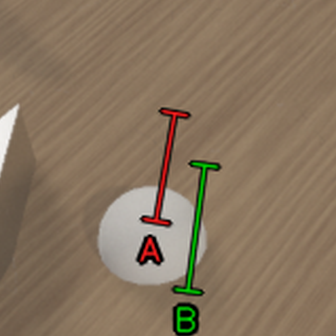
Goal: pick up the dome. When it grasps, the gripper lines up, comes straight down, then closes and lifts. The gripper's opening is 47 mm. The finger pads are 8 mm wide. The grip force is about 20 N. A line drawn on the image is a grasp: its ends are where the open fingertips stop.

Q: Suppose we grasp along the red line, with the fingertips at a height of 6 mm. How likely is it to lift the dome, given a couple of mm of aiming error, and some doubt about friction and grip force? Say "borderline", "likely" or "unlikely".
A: unlikely
